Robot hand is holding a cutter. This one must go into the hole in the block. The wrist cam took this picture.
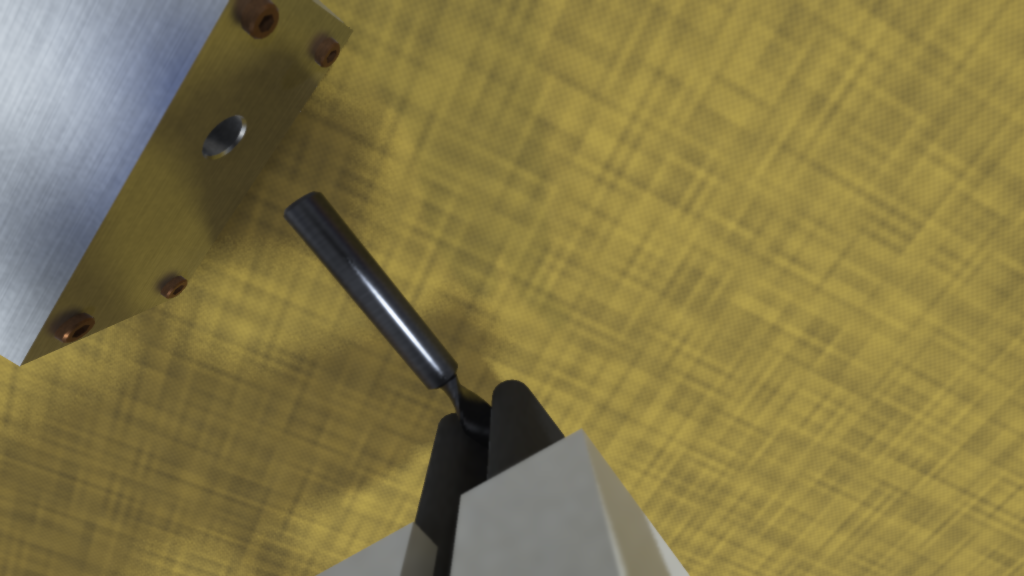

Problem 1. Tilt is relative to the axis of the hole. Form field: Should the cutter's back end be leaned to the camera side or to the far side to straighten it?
The back end should be leaned 7° to the camera side.
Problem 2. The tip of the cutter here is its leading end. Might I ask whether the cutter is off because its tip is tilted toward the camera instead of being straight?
Yes
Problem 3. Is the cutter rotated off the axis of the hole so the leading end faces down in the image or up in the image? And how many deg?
Up, 14°
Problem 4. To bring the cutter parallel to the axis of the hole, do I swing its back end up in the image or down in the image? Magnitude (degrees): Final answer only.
Up, 14°
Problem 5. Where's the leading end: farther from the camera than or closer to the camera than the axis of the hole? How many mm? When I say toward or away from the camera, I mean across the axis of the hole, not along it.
Closer, 2.7 mm
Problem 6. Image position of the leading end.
(299, 201)
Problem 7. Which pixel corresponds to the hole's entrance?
(225, 138)
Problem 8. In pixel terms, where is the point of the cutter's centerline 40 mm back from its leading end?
(451, 386)
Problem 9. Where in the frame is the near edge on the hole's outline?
(214, 129)
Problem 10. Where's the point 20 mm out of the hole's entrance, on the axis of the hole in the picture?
(333, 221)
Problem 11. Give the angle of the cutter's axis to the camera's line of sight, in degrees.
82°
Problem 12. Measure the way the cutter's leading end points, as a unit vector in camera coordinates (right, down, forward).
[-0.56, -0.79, -0.27]
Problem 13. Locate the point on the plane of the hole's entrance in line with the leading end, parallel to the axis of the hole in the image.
(214, 135)
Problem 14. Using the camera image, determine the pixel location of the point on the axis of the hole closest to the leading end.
(306, 201)
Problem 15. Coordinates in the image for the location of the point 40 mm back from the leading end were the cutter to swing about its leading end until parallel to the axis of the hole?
(495, 352)
